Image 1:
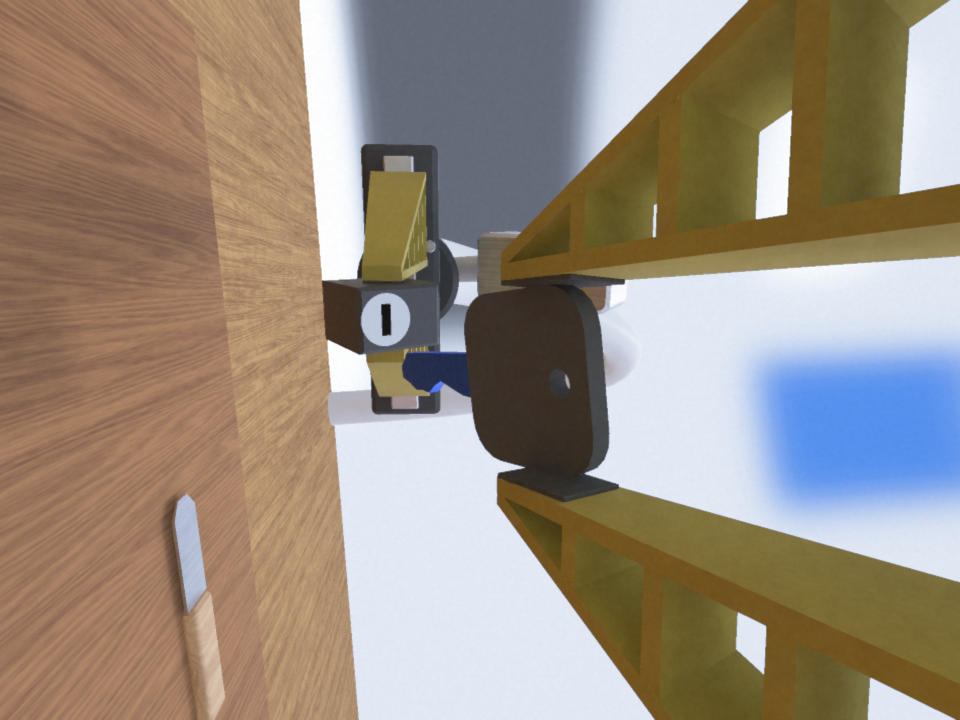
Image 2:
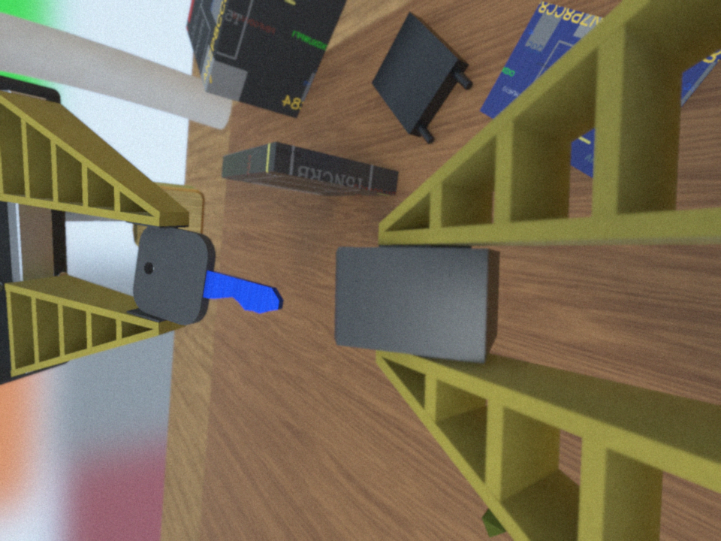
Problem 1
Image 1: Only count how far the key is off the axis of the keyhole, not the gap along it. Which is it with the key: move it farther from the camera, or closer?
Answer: Move it farther from the camera, 6 mm.
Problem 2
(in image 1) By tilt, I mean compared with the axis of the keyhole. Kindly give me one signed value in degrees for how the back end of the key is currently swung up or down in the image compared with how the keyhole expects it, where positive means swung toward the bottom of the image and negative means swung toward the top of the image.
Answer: -10°
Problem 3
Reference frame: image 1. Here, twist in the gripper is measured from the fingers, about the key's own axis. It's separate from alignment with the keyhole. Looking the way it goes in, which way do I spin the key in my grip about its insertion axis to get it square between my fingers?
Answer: Clockwise
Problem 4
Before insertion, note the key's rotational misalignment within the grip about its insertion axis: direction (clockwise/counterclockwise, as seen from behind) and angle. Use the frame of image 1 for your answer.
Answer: Counterclockwise, 7°
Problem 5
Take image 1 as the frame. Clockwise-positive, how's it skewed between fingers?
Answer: -7°
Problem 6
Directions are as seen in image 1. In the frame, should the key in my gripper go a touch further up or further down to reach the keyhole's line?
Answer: up
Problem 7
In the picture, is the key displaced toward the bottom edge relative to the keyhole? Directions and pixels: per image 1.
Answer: Yes
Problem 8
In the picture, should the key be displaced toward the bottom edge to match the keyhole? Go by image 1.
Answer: No
